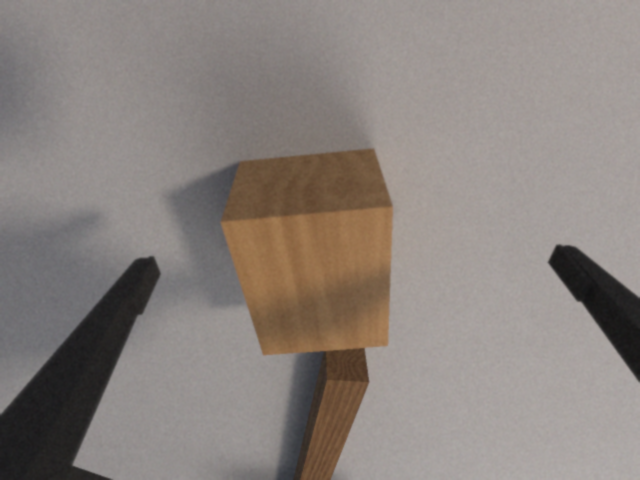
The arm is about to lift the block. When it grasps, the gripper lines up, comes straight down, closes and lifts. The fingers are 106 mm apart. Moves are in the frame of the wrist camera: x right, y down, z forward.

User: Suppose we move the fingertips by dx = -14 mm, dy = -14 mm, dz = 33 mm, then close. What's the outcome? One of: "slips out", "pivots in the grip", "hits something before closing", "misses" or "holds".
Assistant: holds

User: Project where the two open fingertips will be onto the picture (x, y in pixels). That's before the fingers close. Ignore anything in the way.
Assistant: (159, 220) and (454, 212)

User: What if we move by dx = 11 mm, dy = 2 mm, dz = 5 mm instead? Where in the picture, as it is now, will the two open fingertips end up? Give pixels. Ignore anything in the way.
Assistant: (205, 271) and (580, 260)

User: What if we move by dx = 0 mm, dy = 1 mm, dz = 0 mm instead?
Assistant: (156, 268) and (549, 257)

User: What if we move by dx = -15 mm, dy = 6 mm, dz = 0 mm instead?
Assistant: (102, 287) and (495, 275)

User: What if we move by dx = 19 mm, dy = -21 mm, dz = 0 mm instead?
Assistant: (228, 185) and (621, 174)
